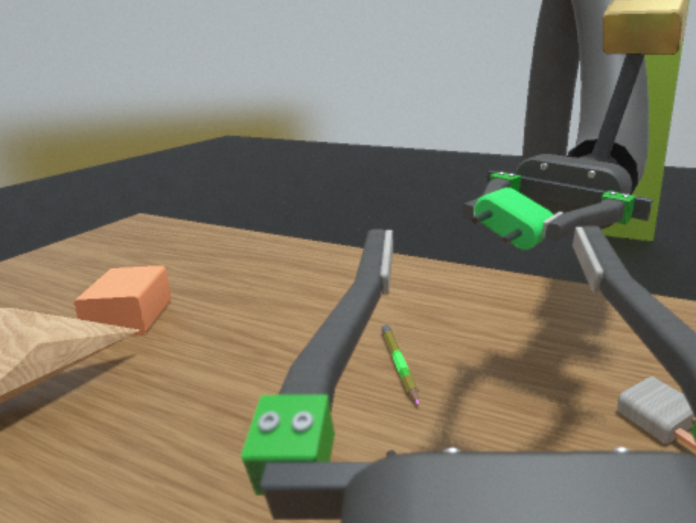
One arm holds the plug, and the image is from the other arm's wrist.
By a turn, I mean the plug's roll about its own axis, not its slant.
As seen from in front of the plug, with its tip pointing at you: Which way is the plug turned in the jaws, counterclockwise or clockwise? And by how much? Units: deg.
20 degrees clockwise
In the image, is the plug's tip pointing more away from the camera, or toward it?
toward
